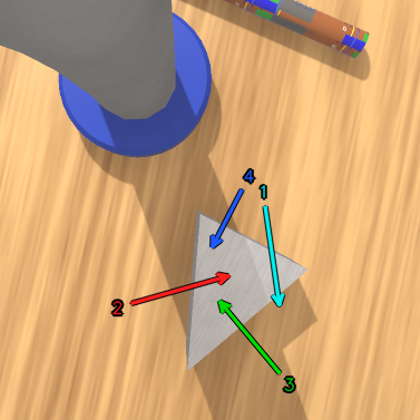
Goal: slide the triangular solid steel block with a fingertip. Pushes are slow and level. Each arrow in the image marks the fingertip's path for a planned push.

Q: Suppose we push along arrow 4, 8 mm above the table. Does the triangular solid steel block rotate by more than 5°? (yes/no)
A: yes
